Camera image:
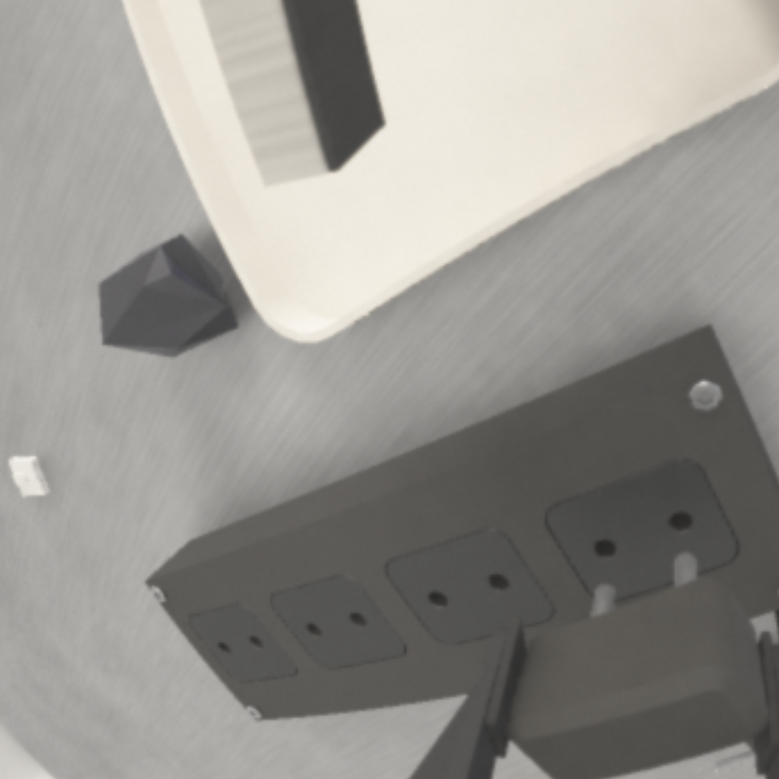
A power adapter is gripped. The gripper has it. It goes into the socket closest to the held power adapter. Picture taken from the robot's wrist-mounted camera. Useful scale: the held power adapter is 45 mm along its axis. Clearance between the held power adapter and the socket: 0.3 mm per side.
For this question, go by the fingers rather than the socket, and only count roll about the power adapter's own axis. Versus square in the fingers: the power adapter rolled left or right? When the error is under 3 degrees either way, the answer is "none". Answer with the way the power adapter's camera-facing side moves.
left
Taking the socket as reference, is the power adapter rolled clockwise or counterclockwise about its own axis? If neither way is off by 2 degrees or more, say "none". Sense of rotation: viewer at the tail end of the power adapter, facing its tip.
counterclockwise
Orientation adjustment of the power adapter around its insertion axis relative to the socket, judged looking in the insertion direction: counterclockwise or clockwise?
clockwise
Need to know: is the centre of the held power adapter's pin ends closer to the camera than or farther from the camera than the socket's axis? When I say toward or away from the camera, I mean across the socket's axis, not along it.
farther
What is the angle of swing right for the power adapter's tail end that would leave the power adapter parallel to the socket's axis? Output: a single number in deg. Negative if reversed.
0
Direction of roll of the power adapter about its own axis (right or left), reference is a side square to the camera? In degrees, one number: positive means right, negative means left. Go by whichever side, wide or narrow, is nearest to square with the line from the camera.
-31
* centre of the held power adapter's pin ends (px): (644, 576)
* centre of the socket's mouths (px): (642, 536)
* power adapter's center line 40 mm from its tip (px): (634, 720)
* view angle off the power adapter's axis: 38 degrees
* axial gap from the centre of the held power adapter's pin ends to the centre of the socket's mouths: 12 mm
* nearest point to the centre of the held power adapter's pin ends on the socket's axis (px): (639, 568)
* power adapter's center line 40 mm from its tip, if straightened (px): (634, 719)
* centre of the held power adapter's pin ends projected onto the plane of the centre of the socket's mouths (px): (647, 544)
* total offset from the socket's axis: 2 mm
